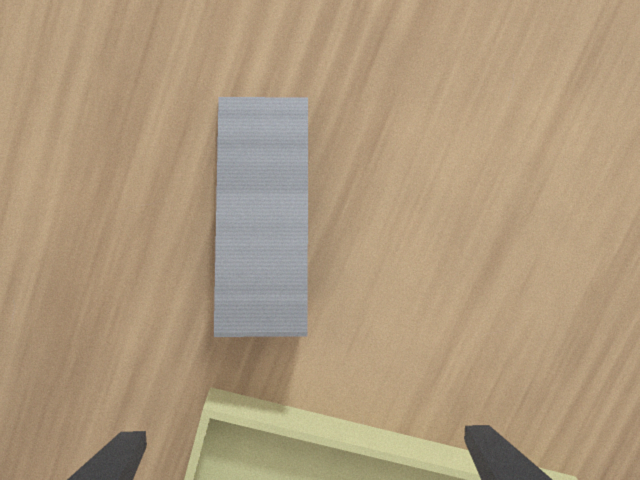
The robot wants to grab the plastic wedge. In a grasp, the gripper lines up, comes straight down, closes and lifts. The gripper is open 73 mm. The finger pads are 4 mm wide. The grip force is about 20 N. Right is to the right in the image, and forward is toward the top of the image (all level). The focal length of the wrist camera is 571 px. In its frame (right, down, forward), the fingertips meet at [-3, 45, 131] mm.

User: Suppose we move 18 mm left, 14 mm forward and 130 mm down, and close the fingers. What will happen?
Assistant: It's held firmly, and lifts cleanly.

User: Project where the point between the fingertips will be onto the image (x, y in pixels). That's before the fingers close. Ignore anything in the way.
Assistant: [264, 242]

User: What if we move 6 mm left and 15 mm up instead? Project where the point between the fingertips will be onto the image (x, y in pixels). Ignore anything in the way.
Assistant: [279, 478]

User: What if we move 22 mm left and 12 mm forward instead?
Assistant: [207, 389]
